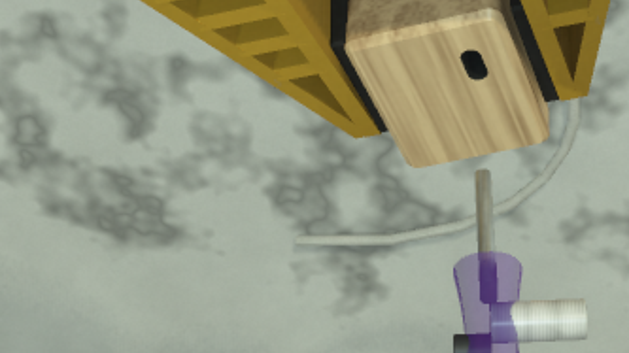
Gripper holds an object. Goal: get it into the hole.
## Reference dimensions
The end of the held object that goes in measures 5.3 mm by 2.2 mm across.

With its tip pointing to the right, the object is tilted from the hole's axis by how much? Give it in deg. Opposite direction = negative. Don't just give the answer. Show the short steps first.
Tip at (482, 180)
20 mm back along its center line: (489, 308)
If it were straight, that would be at (483, 305)
The difference has a component of 6.3 px to the right
At about 8.13 px/mm, that's 6.3 / 8.13 = 0.8 mm
Its tail end leans asin(0.8 / 20) = 2° that way, so its tip points to the left
Final answer: -2

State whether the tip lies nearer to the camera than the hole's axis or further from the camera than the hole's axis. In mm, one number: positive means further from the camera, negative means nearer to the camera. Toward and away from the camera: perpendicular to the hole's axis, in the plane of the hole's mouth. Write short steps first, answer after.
Tip at (482, 180), hole at (474, 65)
Gap along the axis ≈ 23.6 mm
Pushed straight in, it lands at (482, 54)
Its miss has a component of 11.1 px nearer to the camera
Scale that way ≈ 5.0 px/mm
Offset = 11.1 / 5.0 = 2.2 mm
Final answer: -2.2

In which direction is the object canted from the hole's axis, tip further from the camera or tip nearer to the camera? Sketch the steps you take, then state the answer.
If it were straight, the object would be seen about 50° from end-on
It's seen about 52° from end-on
Its tail end leans 52 - 50 = 2° further from the camera, so its tip points nearer to the camera
Final answer: nearer

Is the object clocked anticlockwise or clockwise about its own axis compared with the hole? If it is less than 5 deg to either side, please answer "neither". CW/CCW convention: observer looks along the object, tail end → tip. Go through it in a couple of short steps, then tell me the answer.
Across its tip, its midline runs from (474, 180) to (491, 180)
Matched to the hole, that would run from (475, 182) to (490, 178)
So it's rolled about 17° clockwise
Final answer: clockwise

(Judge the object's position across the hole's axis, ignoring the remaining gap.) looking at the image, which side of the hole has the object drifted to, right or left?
right

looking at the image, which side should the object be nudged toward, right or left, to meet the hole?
left
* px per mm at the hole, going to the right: 6.9
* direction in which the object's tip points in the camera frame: [-0.05, -0.82, 0.57]
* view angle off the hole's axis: 45 deg
